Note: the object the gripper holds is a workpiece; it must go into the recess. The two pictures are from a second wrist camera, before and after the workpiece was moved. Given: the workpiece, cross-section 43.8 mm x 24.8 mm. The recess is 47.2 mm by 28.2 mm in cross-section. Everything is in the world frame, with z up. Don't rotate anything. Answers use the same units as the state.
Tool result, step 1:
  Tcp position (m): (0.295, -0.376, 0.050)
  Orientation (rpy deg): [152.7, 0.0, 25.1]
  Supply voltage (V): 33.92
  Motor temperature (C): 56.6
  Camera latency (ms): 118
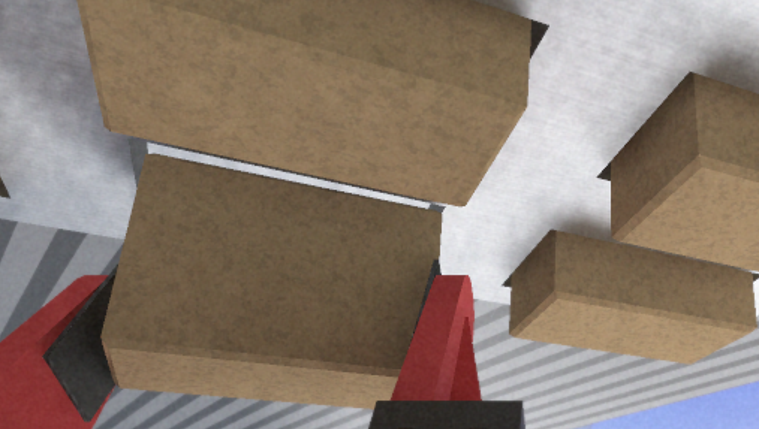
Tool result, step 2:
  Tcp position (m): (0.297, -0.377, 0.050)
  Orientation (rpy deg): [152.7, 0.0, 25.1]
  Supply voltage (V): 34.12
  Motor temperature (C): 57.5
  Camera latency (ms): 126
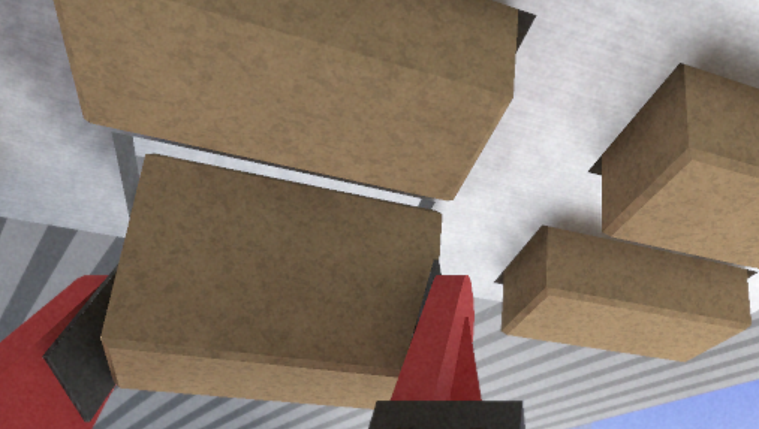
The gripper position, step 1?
(0.295, -0.376, 0.050)
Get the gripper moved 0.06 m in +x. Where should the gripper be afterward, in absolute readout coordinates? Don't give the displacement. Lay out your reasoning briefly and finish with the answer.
Now at (0.297, -0.377, 0.050)
Move by (0.060, 0.000, 0.000)
x: 0.297 + 0.060 = 0.357
y: -0.377 + 0.000 = -0.377
z: 0.050 + 0.000 = 0.050
Answer: (0.357, -0.377, 0.050)
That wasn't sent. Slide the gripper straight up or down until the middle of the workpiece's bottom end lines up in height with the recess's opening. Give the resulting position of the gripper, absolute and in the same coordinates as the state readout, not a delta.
(0.297, -0.377, 0.049)
